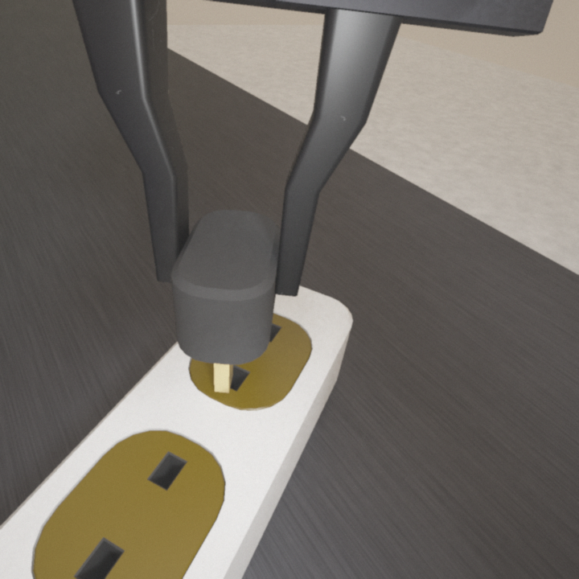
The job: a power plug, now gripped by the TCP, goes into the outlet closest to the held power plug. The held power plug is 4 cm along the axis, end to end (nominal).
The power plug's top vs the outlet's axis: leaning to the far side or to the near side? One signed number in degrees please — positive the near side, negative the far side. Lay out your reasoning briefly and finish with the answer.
Lower end at (230, 356)
30 mm back along its center line: (231, 277)
If it were straight, that would be at (231, 281)
The difference has a component of 3.5 px to the far side
At about 2.39 px/mm, that's 3.5 / 2.39 = 1.5 mm
Its top leans asin(1.5 / 30) = 3° that way, so its lower end points to the near side
Answer: -3
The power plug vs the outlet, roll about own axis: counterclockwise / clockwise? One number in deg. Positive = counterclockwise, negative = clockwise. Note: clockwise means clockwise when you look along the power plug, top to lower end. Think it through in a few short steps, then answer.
Across its lower end, its midline runs from (223, 355) to (236, 357)
Matched to the outlet, that would run from (224, 354) to (236, 359)
So it's rolled about 21° counterclockwise
Answer: 21
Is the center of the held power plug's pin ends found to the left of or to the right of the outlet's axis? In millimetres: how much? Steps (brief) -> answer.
Lower end at (230, 356), outlet at (253, 353)
Gap along the axis ≈ 0.8 mm
Pushed straight in, it lands at (230, 358)
Its miss has a component of 22.6 px left
Scale that way ≈ 3.22 px/mm
Offset = 22.6 / 3.22 = 7.0 mm
Answer: left, 7.0 mm
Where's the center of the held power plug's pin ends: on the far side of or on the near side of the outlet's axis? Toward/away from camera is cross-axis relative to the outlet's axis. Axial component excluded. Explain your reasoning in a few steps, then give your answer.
Lower end at (230, 356), outlet at (253, 353)
Gap along the axis ≈ 0.8 mm
Pushed straight in, it lands at (230, 358)
Its miss has a component of 5.7 px to the near side
Scale that way ≈ 2.46 px/mm
Offset = 5.7 / 2.46 = 2.3 mm
Answer: near side
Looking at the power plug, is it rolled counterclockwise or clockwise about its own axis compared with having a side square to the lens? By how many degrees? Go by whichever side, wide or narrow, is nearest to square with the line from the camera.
clockwise, 9°
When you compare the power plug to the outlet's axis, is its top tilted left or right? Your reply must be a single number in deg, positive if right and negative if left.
0
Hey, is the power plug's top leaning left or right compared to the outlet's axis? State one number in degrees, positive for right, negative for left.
0
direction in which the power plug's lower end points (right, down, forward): [-0.09, 0.79, 0.60]
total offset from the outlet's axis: 7.4 mm
